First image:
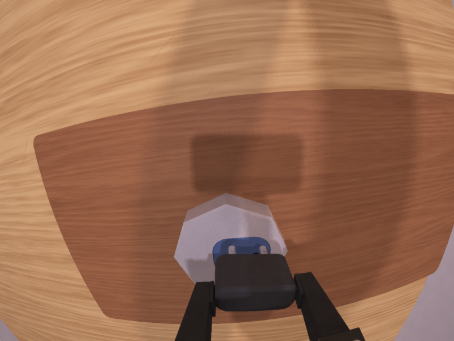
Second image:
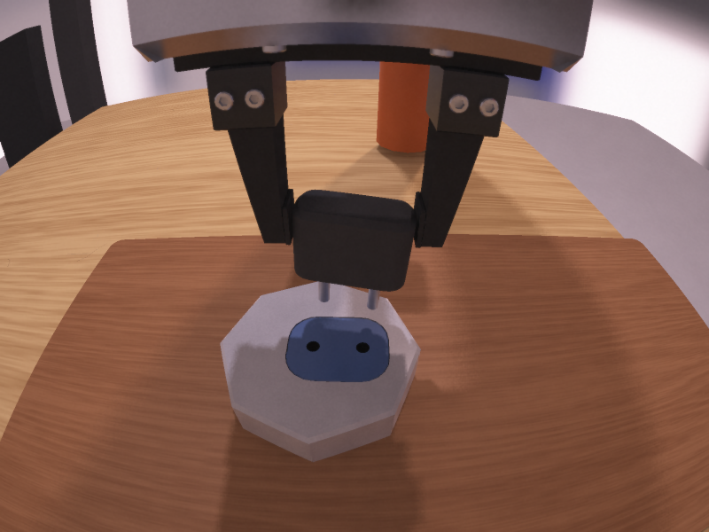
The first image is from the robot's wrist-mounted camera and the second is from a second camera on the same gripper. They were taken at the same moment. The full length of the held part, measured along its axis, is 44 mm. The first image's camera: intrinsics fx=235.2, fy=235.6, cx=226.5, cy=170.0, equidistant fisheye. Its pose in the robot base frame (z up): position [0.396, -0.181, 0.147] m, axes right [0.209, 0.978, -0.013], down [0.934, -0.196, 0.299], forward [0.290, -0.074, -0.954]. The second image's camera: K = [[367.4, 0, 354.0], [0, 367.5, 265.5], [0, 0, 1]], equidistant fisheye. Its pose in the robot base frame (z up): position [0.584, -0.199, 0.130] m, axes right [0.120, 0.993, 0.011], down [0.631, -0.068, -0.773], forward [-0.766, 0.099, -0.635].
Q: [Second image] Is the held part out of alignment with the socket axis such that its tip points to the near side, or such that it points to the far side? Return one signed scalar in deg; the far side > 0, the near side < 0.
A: 1
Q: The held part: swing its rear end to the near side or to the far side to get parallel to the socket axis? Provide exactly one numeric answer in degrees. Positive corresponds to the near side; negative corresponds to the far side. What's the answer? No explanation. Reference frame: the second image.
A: -1
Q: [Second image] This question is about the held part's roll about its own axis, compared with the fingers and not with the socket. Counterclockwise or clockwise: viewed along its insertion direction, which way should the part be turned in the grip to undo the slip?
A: It should be turned counterclockwise in the grip.
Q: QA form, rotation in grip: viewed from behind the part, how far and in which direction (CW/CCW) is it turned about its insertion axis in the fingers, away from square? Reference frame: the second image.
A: 8° CW
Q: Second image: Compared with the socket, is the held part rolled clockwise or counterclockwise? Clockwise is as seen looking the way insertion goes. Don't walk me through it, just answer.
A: Clockwise
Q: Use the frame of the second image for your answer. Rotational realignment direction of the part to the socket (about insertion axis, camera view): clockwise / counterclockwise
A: counterclockwise
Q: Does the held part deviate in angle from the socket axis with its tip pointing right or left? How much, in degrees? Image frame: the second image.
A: Left, 3°
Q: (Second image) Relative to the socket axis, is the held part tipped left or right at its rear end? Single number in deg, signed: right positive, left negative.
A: 3
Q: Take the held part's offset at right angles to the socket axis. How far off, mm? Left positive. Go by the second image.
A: -4.2 mm
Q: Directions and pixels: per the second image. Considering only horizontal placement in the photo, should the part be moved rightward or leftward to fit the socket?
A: It should be moved leftward.
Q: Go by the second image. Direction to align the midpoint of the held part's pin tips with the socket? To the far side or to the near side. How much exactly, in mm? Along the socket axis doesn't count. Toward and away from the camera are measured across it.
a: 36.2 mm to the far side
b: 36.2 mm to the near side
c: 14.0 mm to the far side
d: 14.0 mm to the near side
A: d
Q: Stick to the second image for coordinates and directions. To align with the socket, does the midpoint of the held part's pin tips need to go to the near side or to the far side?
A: Near side
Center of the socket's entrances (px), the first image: (241, 256)
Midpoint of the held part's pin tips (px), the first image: (247, 248)
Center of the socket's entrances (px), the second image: (337, 347)
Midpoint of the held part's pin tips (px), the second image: (348, 302)
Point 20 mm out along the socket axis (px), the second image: (336, 311)
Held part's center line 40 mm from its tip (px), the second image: (354, 215)
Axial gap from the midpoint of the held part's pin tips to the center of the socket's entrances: 9.8 mm
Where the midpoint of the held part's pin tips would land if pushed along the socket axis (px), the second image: (348, 319)
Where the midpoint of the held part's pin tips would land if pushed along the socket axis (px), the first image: (246, 239)
